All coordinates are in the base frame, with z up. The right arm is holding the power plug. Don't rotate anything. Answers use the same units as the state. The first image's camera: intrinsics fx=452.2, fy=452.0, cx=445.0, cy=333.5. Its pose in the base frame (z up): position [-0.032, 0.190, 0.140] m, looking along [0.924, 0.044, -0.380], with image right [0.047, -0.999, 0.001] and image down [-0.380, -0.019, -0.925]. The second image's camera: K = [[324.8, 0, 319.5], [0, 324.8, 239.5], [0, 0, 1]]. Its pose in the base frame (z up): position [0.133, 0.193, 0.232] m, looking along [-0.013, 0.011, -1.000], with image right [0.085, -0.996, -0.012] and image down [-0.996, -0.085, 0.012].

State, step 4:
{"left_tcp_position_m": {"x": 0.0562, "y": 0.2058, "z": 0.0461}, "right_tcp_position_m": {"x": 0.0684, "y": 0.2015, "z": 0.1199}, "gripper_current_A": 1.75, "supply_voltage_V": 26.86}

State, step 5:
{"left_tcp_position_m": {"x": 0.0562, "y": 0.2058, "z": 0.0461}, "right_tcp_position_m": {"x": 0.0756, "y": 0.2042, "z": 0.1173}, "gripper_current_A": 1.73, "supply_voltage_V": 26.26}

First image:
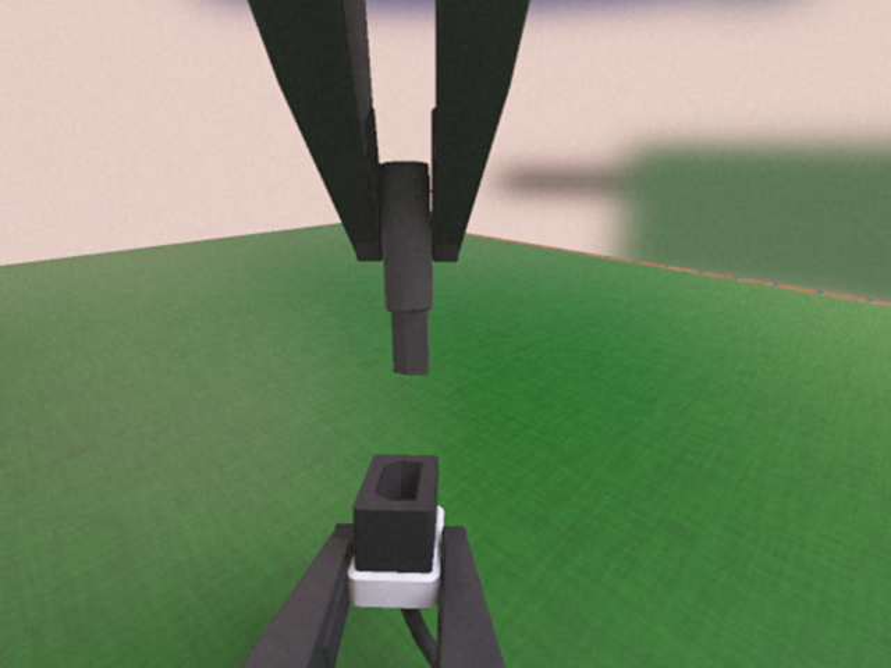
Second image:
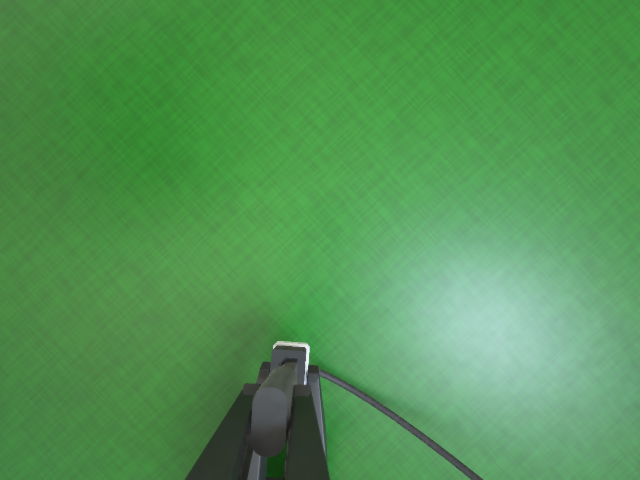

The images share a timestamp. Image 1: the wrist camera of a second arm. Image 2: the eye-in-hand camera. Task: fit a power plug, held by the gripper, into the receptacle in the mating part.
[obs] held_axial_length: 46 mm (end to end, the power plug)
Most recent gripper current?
1.73 A
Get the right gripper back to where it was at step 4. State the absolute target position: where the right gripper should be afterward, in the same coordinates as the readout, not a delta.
{"x": 0.0684, "y": 0.2015, "z": 0.1199}
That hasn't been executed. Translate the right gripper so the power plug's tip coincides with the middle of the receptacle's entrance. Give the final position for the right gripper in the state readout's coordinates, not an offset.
{"x": 0.0662, "y": 0.2070, "z": 0.0904}
